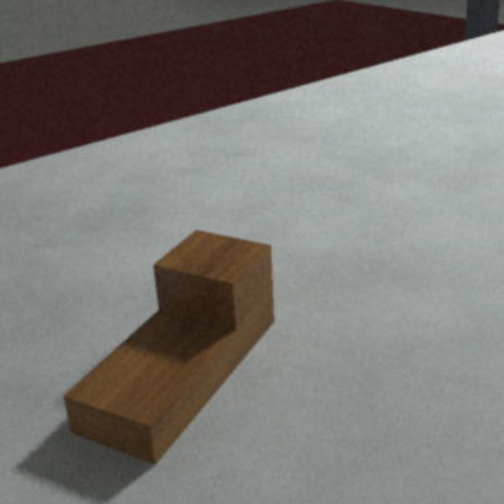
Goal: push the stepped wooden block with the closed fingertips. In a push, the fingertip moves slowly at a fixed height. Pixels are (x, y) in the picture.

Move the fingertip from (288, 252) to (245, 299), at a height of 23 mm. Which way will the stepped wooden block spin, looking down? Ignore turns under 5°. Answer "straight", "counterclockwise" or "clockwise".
clockwise
